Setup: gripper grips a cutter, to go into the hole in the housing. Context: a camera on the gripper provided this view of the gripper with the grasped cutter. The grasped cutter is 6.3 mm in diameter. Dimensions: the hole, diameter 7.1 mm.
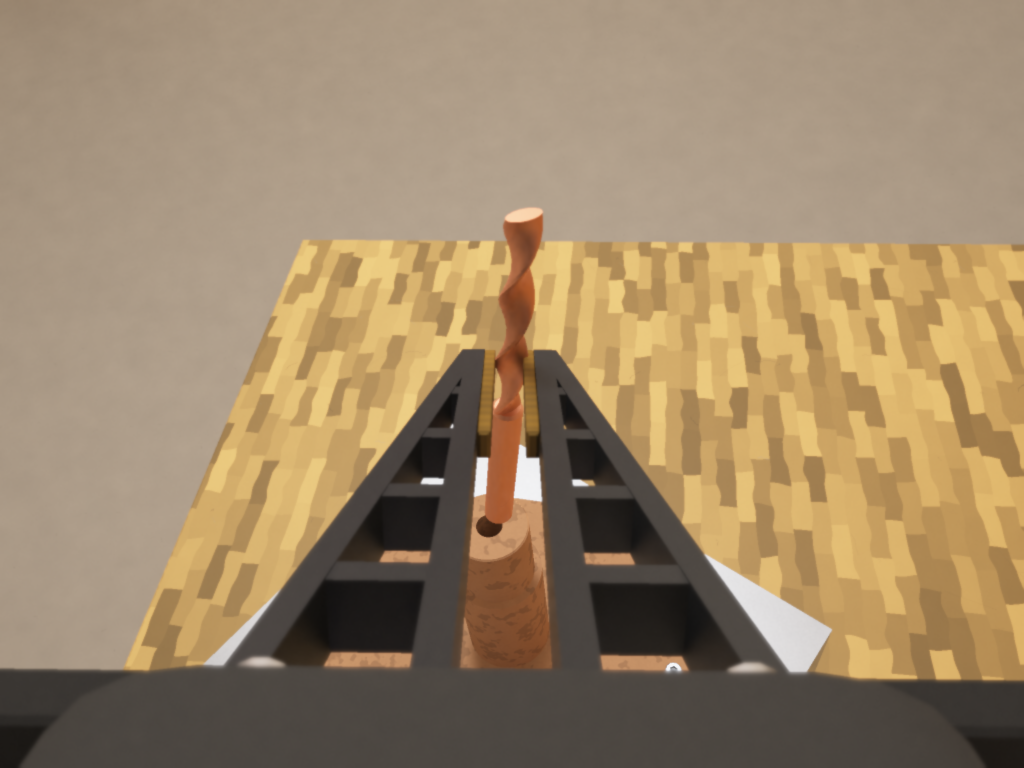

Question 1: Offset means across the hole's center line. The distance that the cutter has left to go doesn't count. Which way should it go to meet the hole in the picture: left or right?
Left

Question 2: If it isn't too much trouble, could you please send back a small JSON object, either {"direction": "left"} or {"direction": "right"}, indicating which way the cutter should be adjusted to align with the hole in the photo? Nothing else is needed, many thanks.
{"direction": "left"}

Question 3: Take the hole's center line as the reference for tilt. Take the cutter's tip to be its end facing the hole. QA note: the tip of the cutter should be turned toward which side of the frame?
Right

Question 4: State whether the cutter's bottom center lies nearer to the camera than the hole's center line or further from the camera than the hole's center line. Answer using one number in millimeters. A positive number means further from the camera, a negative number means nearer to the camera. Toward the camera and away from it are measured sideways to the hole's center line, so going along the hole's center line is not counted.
-14.7

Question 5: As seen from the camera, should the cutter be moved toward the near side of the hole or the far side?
far

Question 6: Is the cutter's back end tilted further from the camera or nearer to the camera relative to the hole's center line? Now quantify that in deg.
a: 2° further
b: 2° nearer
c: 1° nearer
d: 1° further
b

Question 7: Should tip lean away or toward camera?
toward

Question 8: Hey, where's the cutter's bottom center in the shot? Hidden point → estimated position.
(498, 513)

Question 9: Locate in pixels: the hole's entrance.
(489, 525)

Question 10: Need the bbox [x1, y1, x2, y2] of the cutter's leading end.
[487, 503, 509, 522]

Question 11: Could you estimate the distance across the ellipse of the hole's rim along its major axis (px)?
27

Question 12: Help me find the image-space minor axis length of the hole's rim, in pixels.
23

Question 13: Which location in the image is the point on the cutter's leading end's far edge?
(496, 503)

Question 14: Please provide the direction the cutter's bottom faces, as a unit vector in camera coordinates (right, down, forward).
[-0.05, 0.66, 0.75]

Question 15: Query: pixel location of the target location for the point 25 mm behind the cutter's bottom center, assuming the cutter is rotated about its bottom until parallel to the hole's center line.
(486, 446)

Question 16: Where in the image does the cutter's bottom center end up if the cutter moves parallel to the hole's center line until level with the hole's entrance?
(508, 572)
